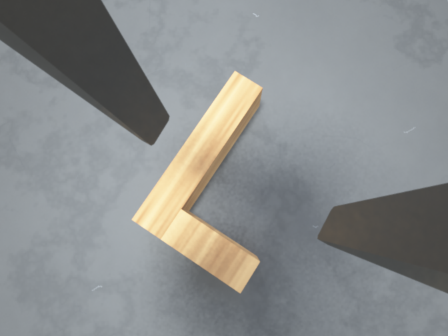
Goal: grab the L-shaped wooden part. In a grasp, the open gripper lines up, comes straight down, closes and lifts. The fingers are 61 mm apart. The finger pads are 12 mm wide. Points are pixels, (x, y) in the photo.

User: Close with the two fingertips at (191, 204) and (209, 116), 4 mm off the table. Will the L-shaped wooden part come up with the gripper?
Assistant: No
